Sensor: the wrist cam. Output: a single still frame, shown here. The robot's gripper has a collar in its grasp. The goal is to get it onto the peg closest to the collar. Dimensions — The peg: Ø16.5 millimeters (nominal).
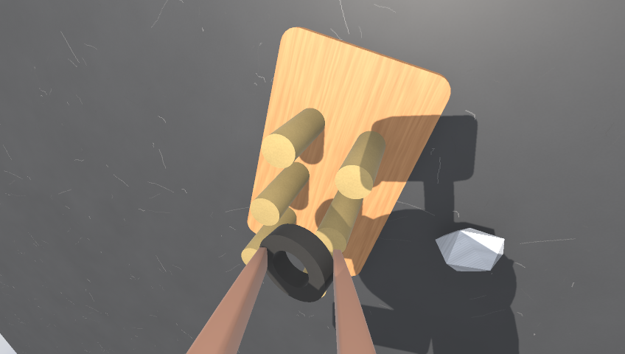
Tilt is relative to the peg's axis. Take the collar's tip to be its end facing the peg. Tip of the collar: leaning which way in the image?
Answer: Right

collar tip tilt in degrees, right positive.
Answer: 12

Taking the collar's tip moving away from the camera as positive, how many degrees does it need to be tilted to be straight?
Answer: 5°

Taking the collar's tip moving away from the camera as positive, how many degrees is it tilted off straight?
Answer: -5°

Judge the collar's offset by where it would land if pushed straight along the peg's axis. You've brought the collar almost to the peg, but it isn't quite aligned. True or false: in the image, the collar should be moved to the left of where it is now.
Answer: False

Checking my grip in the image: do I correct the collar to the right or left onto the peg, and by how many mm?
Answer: Right, 8.3 mm

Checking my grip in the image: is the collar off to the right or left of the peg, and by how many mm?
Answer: Left, 8.3 mm

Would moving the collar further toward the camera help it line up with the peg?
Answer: No

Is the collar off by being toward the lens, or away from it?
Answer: Toward the lens, 8.9 mm.

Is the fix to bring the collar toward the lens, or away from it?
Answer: Away from the lens, 8.9 mm.
